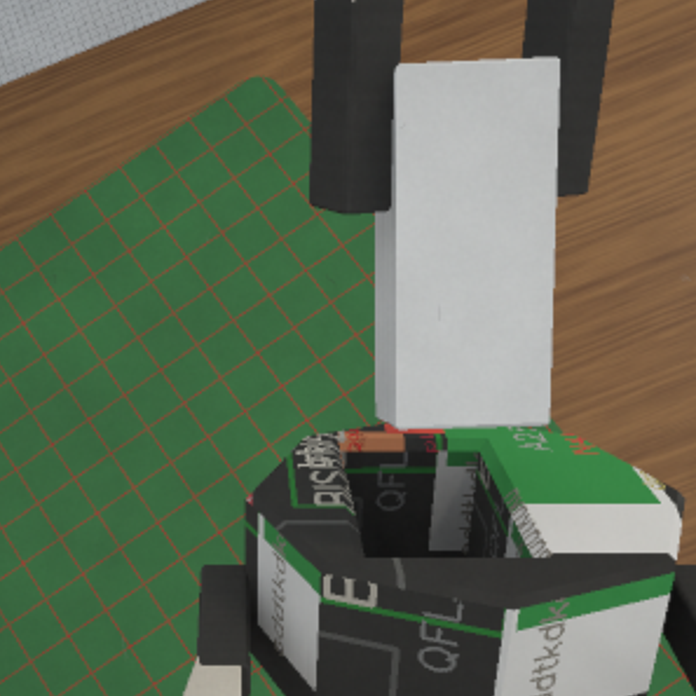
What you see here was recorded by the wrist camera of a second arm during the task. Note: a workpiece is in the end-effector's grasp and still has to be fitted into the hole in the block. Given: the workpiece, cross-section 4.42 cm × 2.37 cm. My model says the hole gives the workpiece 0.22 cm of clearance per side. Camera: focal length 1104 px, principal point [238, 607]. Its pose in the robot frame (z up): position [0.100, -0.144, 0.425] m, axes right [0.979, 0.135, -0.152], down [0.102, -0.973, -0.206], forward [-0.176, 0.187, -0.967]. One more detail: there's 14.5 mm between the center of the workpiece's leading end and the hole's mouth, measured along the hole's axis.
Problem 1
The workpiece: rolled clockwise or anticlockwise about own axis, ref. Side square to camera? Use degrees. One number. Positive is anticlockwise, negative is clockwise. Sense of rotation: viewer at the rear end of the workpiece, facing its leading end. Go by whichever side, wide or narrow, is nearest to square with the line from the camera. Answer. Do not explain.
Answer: +8
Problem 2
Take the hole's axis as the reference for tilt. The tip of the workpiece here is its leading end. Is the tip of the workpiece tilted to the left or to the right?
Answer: The tip is tilted to the right.
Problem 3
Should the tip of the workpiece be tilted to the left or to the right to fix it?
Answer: The tip should be tilted to the left.
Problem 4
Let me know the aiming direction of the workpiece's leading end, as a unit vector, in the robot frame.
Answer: [0.09, -0.91, -0.41]
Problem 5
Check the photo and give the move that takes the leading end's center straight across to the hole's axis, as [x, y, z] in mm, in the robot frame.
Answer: [-3.0, 1.4, -1.5]
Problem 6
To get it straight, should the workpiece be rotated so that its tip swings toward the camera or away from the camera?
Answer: Away from the camera
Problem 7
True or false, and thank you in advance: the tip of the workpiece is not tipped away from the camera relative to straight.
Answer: True
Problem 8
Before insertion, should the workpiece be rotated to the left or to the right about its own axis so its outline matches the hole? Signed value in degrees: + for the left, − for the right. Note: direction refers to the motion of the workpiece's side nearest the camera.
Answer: -3
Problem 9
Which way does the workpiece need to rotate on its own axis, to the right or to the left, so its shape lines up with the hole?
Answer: Right
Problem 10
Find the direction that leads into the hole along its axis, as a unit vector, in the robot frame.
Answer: [0.00, -0.75, -0.67]
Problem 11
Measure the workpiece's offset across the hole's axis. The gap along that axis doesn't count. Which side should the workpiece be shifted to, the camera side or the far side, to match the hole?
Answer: The far side, 2.1 mm.
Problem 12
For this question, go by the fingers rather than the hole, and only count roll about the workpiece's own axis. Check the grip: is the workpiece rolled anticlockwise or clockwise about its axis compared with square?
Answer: Clockwise
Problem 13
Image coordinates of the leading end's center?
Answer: [452, 421]
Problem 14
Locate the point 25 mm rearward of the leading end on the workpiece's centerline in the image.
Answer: [454, 273]
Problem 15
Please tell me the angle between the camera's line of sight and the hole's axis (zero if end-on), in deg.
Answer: 66°
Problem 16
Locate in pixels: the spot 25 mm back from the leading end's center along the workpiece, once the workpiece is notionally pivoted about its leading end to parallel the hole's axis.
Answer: [467, 277]
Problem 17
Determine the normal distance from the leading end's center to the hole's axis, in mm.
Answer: 3.6 mm
